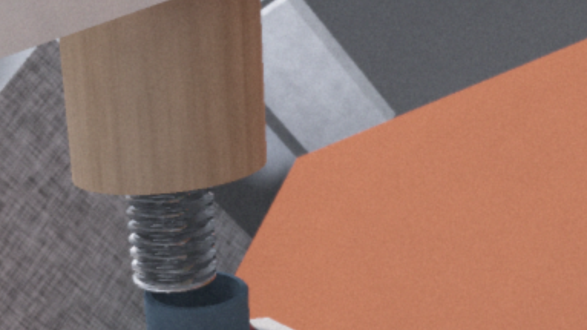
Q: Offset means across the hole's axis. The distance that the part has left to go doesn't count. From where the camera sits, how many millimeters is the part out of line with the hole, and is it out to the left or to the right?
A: 4 mm, to the left
